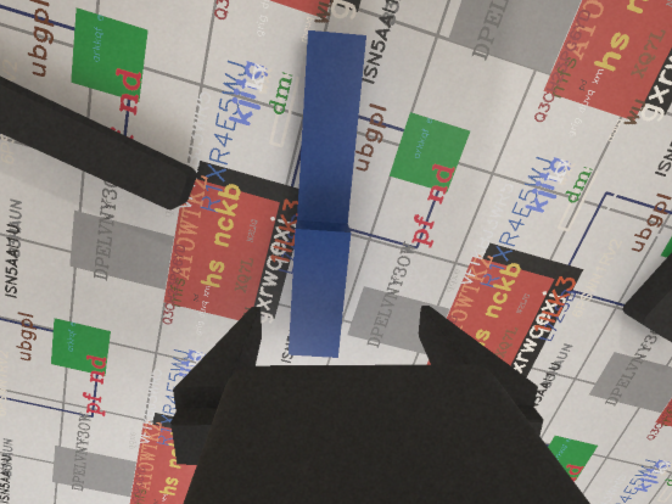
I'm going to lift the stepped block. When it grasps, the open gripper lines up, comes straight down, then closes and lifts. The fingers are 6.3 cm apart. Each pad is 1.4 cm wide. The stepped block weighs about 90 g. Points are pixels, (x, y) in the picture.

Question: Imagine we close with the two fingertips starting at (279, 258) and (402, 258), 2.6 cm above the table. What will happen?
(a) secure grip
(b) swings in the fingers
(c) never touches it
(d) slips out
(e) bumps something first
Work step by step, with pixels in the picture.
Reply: Way in: clear.
The fingers overlap it by 0.9 cm from their tips.
Width at the pads: 2.6 cm
Once gripped, the pads press on it head-on.
Weight: about 90 g
Center of mass: (321, 233), 1.0 cm horizontally from the middle of where it's gripped
The pads can hold that.
Answer: a
